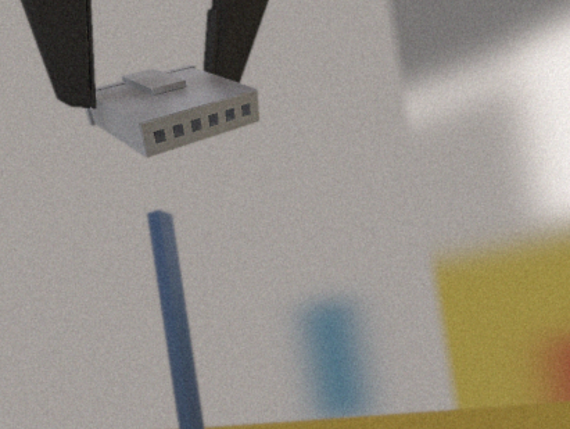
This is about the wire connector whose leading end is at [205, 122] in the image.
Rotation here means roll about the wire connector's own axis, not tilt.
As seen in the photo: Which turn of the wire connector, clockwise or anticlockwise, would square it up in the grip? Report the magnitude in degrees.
clockwise, 16°
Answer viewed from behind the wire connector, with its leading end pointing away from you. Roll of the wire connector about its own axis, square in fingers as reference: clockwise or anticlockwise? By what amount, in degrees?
clockwise, 16°
